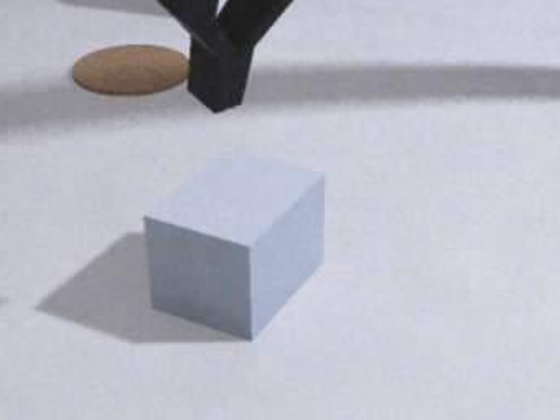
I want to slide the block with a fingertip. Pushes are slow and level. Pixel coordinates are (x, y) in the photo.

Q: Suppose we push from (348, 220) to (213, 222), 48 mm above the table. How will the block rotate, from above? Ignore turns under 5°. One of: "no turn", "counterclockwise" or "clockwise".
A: clockwise
